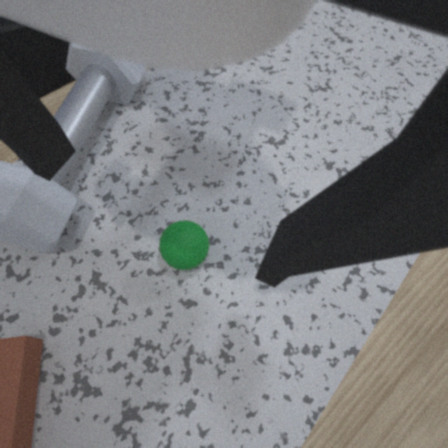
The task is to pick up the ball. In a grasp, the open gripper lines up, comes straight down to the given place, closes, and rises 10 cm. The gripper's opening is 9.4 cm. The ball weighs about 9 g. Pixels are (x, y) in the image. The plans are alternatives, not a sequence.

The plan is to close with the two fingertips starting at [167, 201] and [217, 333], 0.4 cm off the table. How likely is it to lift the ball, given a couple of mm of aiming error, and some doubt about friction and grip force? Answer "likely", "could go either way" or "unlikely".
likely

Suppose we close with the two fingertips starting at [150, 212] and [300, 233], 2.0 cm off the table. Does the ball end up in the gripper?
No.

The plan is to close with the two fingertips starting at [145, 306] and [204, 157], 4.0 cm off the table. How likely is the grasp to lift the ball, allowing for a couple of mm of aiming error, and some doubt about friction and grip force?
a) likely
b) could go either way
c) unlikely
c

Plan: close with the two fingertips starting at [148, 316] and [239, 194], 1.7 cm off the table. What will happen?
It's held firmly, and lifts cleanly.

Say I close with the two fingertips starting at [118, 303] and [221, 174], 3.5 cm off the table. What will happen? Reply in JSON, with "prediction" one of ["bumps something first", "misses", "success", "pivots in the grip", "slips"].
{"prediction": "misses"}

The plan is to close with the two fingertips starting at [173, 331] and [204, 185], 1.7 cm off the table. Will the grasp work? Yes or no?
Yes
